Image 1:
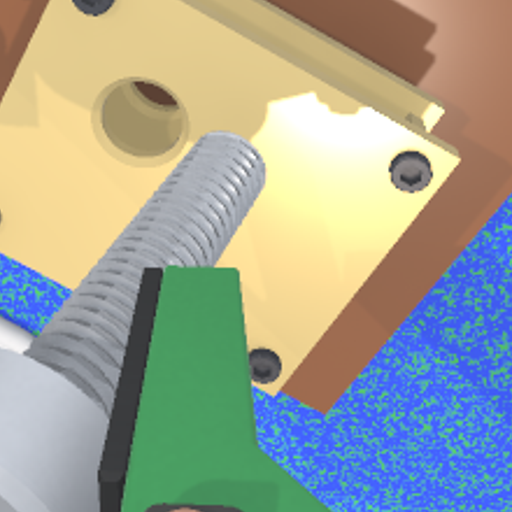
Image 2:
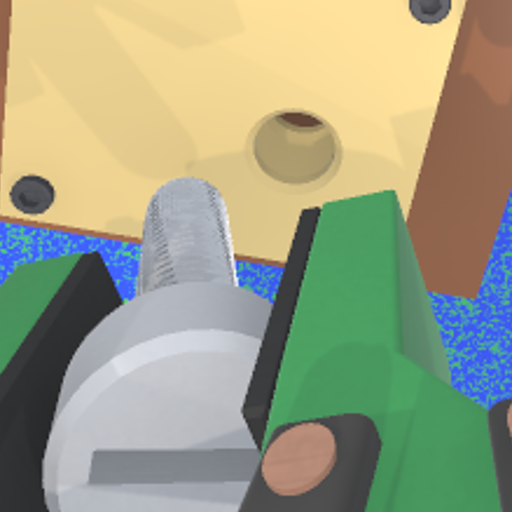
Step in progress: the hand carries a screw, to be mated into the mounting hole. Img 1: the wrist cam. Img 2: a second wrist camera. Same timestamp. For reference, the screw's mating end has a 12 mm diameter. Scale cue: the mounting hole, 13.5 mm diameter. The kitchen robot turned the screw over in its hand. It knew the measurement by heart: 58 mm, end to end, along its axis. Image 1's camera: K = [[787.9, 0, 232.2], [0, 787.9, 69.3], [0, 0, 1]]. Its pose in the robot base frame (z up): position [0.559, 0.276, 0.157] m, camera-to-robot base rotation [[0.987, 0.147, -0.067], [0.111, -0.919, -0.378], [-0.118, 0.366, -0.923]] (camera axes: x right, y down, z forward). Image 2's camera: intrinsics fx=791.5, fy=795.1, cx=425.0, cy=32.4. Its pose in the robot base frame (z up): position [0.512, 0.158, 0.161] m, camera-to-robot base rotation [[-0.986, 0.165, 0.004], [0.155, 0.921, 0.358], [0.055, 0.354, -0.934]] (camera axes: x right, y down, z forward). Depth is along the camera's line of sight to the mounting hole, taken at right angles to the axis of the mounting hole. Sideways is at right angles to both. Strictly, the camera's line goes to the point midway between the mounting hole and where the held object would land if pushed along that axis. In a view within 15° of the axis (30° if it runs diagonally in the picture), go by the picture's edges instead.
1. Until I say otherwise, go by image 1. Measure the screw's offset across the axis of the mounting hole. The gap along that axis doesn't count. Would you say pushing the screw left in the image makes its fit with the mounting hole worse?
No
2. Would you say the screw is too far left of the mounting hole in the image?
No
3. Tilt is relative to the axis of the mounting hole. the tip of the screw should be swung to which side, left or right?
left
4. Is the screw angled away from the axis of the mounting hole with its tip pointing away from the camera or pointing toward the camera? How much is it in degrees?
13° toward
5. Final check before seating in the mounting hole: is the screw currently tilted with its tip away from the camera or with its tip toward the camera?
It is tilted with its tip 13° toward the camera.
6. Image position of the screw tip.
[230, 163]
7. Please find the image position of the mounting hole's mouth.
[140, 123]
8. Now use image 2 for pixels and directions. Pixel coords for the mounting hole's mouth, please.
[293, 152]
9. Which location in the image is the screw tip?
[186, 213]
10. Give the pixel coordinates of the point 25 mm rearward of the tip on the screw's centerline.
[187, 287]
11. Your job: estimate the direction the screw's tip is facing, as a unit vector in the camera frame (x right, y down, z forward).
[-0.29, -0.15, 0.95]
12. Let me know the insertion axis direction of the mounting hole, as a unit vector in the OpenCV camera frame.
[-0.05, -0.35, 0.93]
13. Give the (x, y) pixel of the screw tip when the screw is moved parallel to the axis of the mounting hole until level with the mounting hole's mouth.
[201, 175]
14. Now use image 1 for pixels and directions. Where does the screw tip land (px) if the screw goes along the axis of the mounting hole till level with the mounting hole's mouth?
[238, 130]
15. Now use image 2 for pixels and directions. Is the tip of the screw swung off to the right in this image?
No.
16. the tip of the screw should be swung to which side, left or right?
right
